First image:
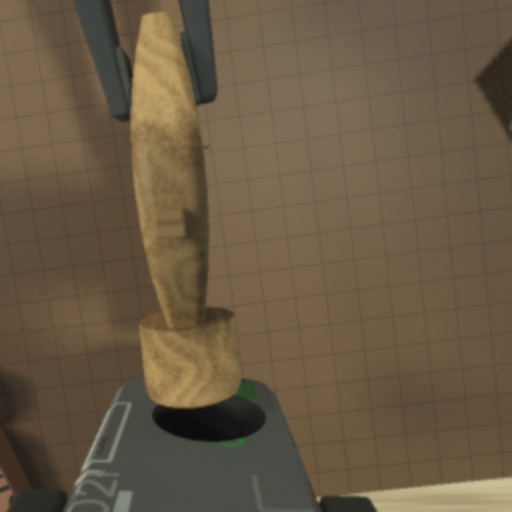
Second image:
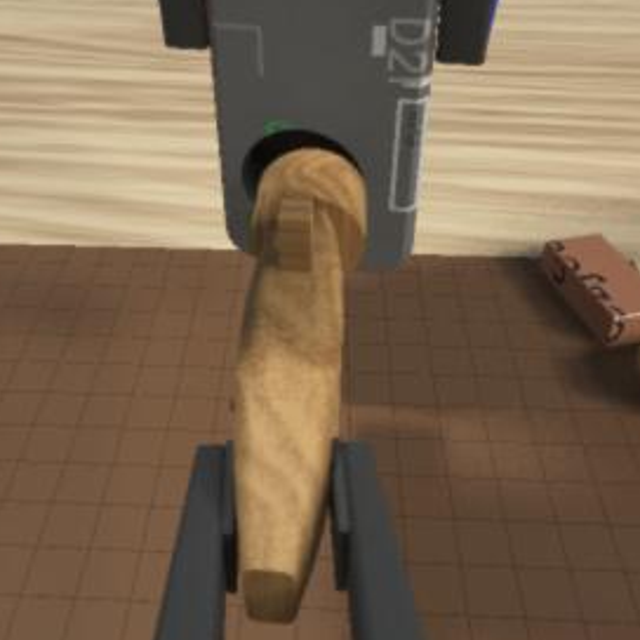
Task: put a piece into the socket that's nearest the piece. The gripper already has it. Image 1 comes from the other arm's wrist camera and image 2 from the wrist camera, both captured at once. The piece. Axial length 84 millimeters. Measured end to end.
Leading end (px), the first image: (193, 387)
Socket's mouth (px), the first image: (208, 413)
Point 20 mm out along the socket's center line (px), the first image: (208, 328)
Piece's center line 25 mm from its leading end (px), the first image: (183, 278)
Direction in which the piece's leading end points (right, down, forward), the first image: [0.10, 1.00, -0.01]
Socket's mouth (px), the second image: (301, 182)
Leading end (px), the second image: (312, 191)
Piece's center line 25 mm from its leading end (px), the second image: (303, 275)
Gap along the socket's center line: 7 mm
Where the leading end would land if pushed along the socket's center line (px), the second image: (318, 170)
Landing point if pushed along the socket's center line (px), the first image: (193, 420)

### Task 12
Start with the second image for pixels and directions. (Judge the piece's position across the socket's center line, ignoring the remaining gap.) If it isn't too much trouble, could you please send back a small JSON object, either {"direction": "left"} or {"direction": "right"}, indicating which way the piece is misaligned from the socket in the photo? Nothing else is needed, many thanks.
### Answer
{"direction": "right"}

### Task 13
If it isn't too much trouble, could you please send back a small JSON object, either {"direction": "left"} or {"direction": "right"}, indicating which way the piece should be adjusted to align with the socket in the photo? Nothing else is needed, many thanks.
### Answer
{"direction": "left"}

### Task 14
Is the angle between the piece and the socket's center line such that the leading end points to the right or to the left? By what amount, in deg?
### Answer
6 degrees left

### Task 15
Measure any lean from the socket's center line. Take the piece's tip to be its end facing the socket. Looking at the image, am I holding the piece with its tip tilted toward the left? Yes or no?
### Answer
Yes

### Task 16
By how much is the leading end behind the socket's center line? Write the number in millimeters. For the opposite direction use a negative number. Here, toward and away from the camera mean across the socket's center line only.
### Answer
-4

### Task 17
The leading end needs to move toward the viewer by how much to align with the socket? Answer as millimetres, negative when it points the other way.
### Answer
-4

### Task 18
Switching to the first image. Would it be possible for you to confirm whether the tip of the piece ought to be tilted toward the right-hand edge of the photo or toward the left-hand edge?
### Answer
It ought to be tilted toward the left-hand edge.

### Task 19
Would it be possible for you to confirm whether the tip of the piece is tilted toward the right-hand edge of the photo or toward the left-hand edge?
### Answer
It is tilted toward the right-hand edge.
